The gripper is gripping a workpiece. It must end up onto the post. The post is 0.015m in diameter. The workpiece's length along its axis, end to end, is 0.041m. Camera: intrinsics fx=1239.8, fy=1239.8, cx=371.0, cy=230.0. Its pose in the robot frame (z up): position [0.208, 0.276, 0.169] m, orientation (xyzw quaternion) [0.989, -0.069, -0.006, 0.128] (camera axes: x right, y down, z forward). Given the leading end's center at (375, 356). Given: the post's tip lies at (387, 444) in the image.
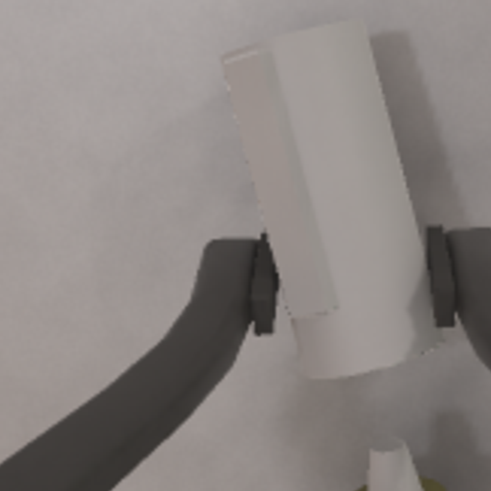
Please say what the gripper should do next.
Swing the workpiece's rear end 6° right and 10° toward the camera, pivoting on its leading end. Shift the workpiece 0.0025 m toward the camera. Then push it straight on.
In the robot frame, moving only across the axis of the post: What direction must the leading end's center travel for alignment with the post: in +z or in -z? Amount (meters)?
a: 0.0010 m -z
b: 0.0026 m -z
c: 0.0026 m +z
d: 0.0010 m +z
c
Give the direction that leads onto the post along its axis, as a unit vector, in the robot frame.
[0.00, -1.00, 0.00]
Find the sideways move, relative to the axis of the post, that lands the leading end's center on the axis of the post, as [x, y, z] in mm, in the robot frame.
[0.0, 0.0, 2.6]
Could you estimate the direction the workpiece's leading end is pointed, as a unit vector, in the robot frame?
[0.12, -0.98, 0.17]
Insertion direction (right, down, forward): [0.14, 0.96, 0.25]
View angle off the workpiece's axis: 80°
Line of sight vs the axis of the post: 66°
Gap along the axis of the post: 0.0110 m
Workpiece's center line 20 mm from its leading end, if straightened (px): (353, 205)
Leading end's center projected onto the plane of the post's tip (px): (387, 436)
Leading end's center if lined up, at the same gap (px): (375, 364)
